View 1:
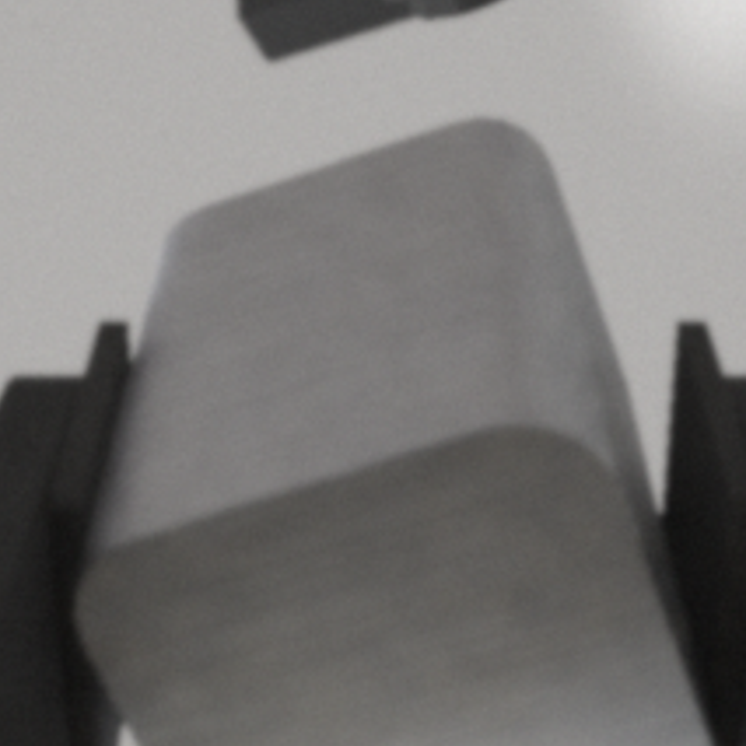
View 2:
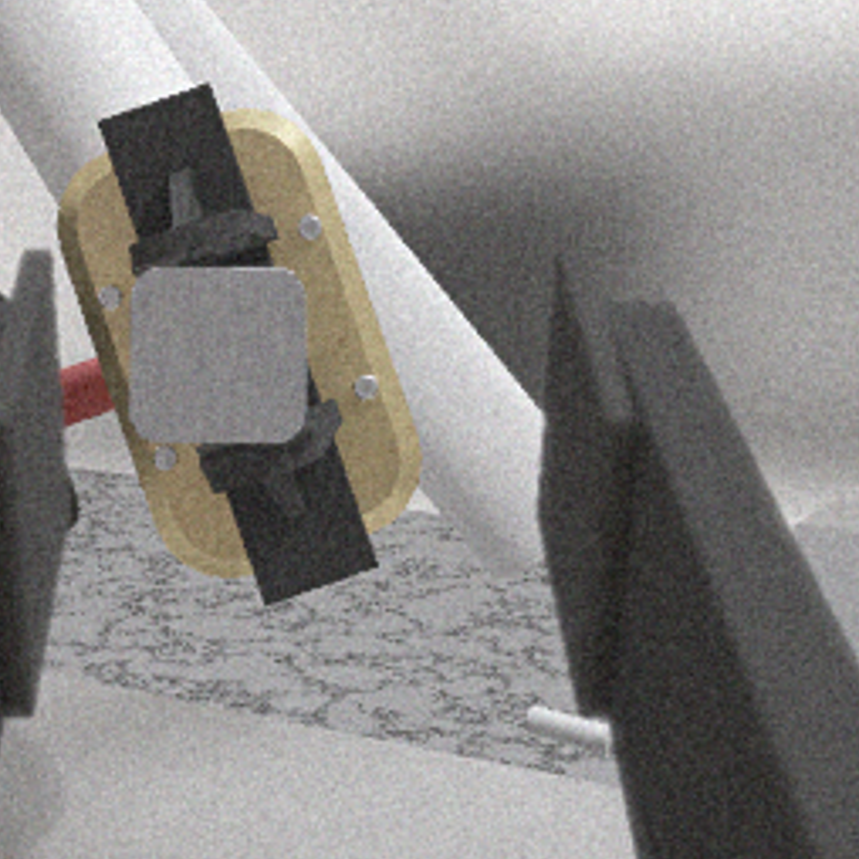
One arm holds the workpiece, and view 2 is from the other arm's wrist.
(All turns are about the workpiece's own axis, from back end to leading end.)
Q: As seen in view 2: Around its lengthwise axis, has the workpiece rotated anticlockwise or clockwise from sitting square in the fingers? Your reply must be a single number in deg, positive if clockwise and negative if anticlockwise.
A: +20
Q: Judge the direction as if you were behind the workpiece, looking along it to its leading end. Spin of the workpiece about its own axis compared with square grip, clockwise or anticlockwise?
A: anticlockwise
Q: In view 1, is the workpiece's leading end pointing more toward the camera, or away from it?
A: away
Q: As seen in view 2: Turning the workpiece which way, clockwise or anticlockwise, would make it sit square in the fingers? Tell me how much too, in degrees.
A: anticlockwise, 20 degrees
